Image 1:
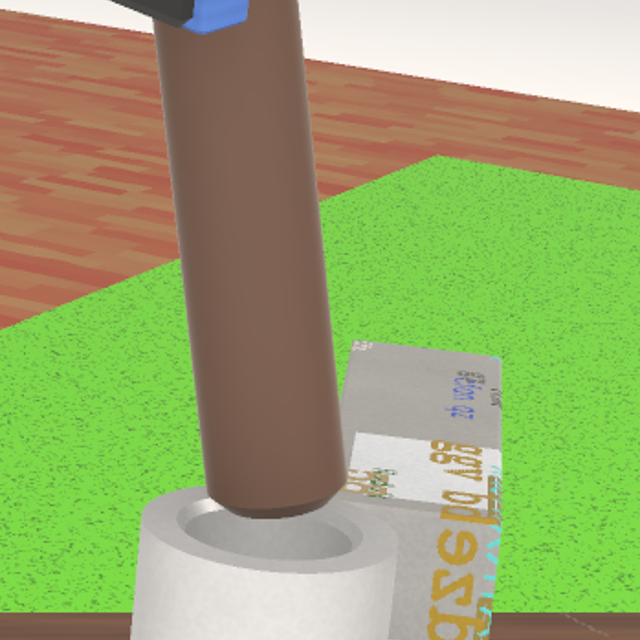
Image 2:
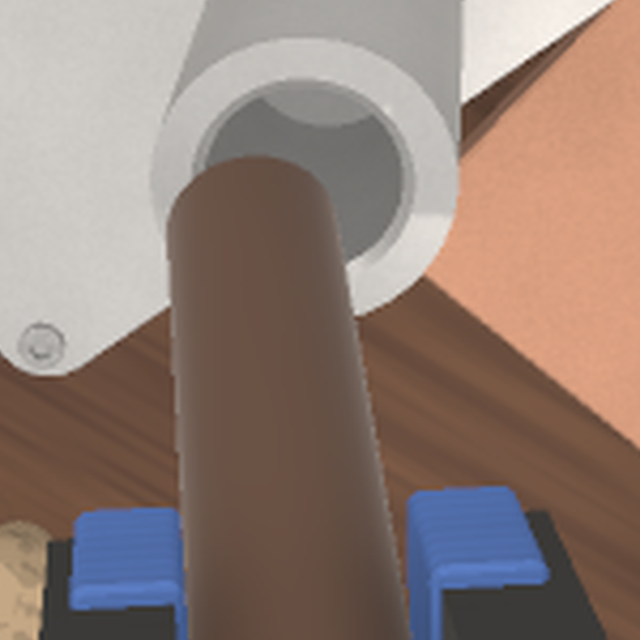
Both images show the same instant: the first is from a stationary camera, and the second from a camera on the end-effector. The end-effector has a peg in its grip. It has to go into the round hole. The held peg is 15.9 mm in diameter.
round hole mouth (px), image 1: (269, 527)
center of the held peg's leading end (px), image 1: (278, 500)
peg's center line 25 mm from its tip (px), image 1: (255, 288)
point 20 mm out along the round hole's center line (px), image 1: (287, 354)
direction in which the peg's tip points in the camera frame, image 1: [0.12, 0.97, 0.22]
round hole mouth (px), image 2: (301, 186)
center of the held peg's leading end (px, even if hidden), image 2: (250, 220)
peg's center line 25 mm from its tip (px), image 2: (267, 368)
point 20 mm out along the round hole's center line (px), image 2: (285, 272)
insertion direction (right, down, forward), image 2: [0.21, -0.50, 0.84]
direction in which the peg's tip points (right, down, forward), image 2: [0.05, -0.61, 0.79]
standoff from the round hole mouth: 1.3 mm
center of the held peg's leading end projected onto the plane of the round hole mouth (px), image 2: (251, 215)
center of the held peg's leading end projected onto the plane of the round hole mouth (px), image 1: (277, 511)
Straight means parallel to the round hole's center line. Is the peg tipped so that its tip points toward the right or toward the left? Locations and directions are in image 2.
Its tip points toward the left.
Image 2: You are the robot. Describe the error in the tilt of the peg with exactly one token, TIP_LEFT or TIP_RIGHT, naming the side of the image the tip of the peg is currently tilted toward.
TIP_LEFT
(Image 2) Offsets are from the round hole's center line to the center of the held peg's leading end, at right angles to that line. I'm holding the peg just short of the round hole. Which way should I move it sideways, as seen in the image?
Right.
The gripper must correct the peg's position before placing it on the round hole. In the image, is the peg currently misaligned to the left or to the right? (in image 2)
To the left
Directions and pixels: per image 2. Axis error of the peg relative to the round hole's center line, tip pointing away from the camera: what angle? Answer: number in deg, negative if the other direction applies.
-6
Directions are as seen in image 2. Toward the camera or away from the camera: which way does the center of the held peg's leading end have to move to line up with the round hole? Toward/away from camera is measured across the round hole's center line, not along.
toward
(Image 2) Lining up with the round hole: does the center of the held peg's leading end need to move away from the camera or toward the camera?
toward
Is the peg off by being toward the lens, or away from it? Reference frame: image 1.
Away from the lens, 5.5 mm.
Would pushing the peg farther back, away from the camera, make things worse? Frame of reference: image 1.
Yes
